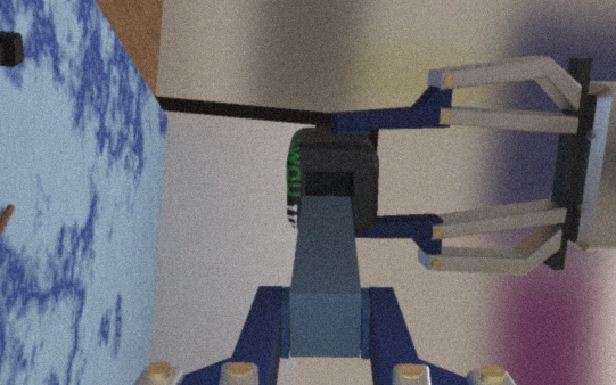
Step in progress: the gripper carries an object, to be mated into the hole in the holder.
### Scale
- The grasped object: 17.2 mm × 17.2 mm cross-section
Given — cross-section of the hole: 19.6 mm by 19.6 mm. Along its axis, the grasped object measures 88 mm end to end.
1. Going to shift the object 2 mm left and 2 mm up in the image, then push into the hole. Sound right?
No. That move goes the wrong way. Swing the object's back end 2 degrees up in the image, pivoting on its tip. Shift the object 2 mm right and 2 mm up in the image. Then push it straight in.

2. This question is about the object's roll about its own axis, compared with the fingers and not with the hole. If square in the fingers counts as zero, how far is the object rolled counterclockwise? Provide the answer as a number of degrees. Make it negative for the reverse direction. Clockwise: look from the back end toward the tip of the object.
0

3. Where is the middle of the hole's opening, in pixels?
[329, 196]

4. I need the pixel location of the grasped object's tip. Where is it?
[326, 219]

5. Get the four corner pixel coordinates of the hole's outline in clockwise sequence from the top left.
[305, 172], [354, 172], [353, 219], [305, 219]

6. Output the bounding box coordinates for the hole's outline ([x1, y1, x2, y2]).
[305, 172, 354, 219]

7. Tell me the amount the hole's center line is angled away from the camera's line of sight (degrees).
13

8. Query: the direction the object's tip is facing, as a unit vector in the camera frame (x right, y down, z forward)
[0.02, -0.38, 0.92]

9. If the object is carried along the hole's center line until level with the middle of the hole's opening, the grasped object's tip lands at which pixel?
[324, 200]

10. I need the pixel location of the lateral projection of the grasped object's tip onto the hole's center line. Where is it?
[331, 213]
